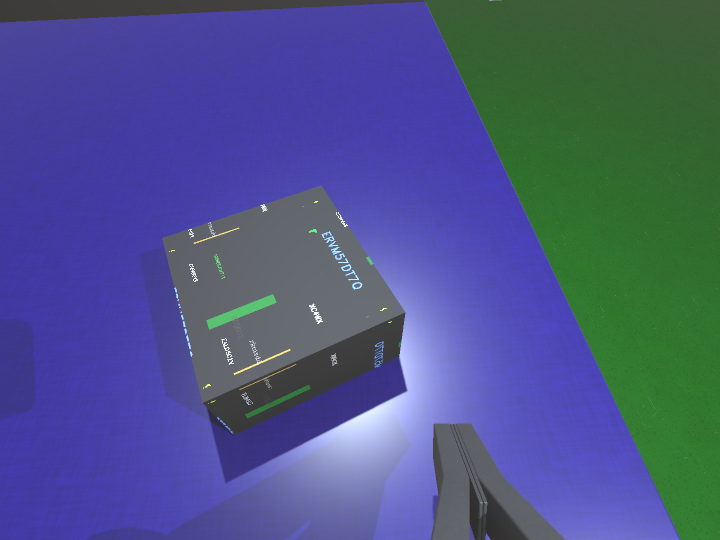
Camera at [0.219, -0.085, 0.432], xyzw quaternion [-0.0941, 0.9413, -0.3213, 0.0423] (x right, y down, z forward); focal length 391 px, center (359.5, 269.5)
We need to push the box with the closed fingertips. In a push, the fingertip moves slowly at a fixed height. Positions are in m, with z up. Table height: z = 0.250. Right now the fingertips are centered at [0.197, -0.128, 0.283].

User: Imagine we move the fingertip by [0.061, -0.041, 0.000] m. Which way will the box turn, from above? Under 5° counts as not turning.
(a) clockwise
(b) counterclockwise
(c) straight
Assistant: c
